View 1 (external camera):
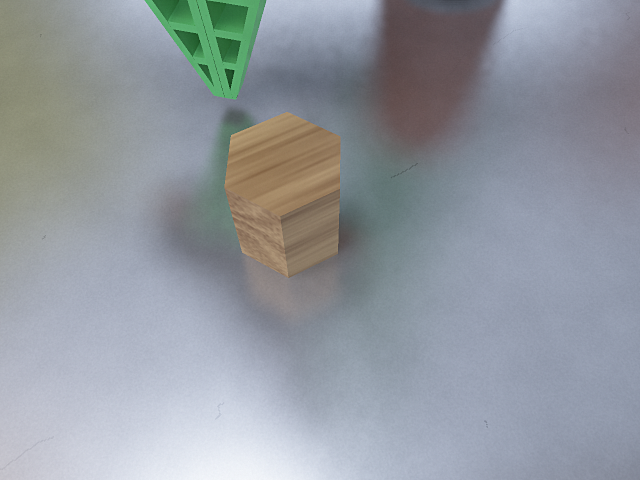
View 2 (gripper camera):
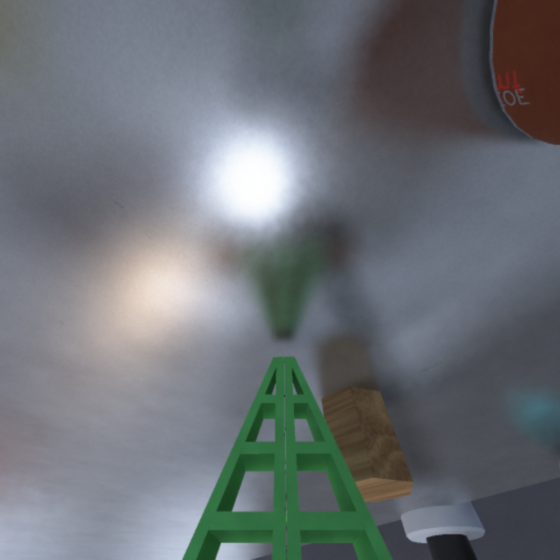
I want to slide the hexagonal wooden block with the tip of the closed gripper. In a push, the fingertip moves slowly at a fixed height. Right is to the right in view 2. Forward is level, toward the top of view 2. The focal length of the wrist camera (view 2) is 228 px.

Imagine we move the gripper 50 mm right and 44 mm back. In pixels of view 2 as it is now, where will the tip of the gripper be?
(372, 411)

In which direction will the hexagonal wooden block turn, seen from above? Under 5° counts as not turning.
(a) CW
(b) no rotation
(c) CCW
a

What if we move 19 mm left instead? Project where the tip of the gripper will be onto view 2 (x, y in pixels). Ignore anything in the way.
(241, 362)

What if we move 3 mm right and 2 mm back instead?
(289, 365)

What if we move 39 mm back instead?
(283, 406)

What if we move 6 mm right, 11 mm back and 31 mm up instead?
(300, 454)

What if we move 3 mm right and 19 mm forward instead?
(292, 333)
